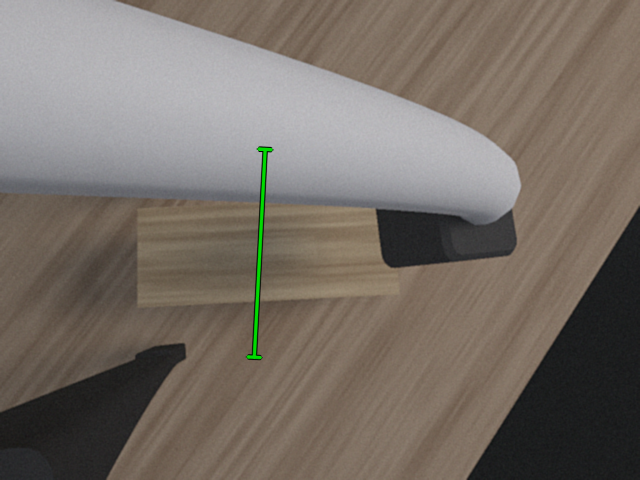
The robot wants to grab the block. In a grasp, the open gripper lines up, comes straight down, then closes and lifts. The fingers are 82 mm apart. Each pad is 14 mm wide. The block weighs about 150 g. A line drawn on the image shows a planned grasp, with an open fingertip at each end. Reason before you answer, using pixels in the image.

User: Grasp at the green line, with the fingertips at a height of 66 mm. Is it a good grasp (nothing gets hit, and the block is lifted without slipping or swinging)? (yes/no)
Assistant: Open fingertips: (254, 357) and (265, 149)
Way in: clear.
Between the pads: nothing. They close 5 mm short of it.
Answer: no
